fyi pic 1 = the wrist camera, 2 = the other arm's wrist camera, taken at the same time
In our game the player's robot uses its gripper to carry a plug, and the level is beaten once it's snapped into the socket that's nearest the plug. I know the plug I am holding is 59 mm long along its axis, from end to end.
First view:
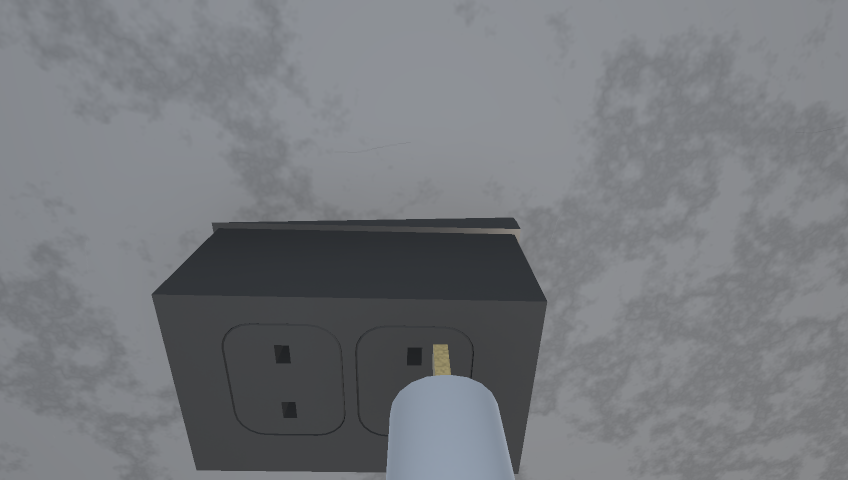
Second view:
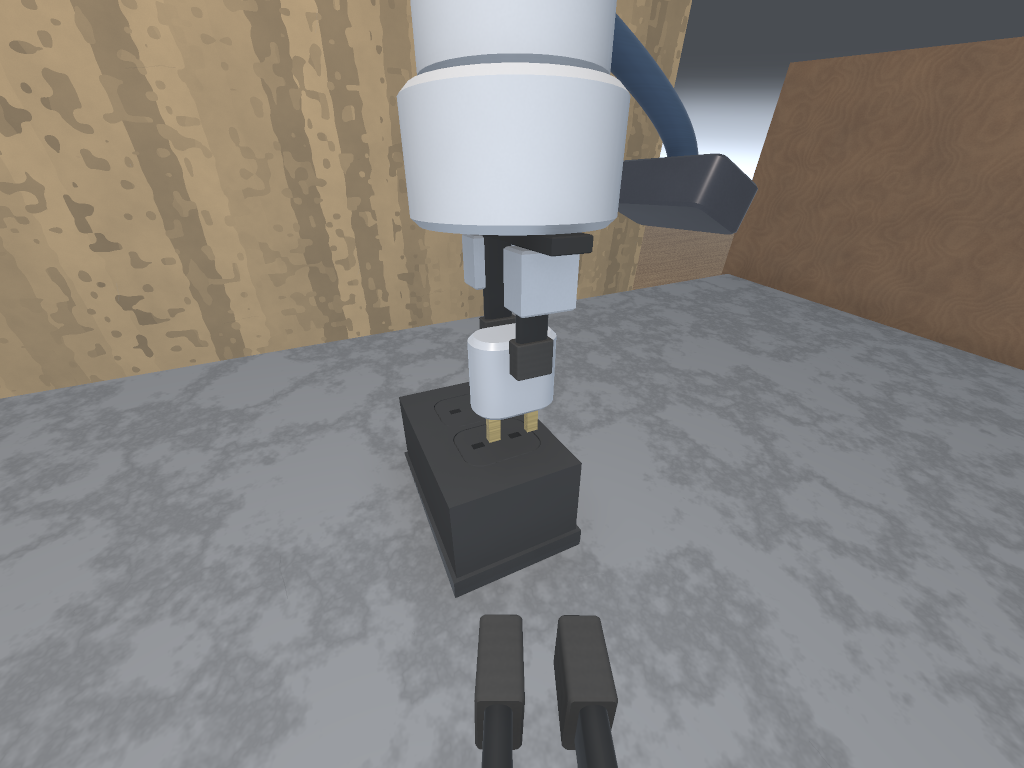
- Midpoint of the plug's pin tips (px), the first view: x=438, y=383
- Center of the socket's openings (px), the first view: x=413, y=385
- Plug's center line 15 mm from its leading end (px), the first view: x=441, y=423
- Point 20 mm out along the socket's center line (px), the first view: x=413, y=438
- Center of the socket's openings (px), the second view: x=496, y=440
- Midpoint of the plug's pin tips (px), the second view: x=512, y=434
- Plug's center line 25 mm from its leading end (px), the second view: x=512, y=394
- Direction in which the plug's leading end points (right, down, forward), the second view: [0.00, 0.89, 0.45]
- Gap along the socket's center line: 6.1 mm
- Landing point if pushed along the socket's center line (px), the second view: x=512, y=443
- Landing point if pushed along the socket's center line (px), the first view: x=437, y=368
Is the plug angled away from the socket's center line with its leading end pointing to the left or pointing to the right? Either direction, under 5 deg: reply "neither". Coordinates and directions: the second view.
neither
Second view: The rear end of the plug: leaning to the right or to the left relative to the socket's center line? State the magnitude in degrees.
0 deg
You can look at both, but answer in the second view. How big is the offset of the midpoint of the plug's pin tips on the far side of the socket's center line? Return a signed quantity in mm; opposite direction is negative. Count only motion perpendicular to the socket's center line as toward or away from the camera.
-3.7
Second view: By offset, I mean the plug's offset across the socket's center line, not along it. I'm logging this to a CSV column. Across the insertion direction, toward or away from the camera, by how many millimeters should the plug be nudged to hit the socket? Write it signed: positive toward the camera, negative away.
-3.7
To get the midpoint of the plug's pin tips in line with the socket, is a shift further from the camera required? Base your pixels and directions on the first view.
Yes
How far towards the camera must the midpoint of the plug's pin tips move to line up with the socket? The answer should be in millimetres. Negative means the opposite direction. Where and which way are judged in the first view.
-6.0
